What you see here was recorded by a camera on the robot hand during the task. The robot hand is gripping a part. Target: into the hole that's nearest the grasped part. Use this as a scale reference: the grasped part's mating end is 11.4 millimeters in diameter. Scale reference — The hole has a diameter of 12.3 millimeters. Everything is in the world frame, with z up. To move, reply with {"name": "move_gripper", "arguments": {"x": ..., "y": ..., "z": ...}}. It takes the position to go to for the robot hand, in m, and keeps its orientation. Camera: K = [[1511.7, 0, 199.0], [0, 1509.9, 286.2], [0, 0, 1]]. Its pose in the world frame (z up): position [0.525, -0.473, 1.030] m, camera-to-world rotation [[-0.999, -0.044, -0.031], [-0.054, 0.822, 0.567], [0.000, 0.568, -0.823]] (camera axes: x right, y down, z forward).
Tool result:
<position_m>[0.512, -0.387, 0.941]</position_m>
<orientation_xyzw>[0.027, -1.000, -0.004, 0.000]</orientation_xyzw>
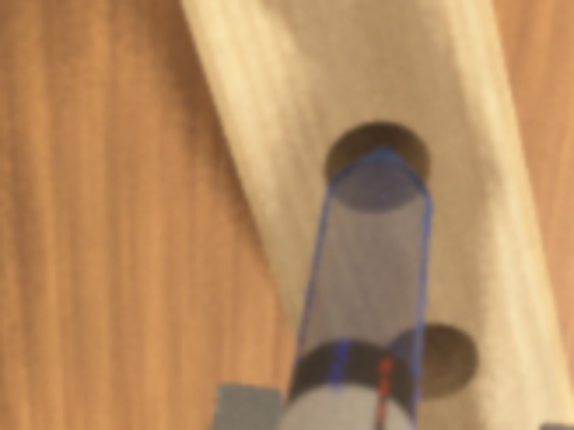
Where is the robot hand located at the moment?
[0.512, -0.387, 0.941]
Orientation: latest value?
[0.027, -1.000, -0.004, 0.000]
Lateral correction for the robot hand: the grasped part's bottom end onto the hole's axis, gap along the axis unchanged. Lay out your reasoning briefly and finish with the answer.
Now at [0.512, -0.387, 0.941]
Move by [0.000, 0.003, 0.000]
x: 0.512 + 0.000 = 0.512
y: -0.387 + 0.003 = -0.384
z: 0.941 + 0.000 = 0.941
=> {"name": "move_gripper", "arguments": {"x": 0.512, "y": -0.384, "z": 0.941}}
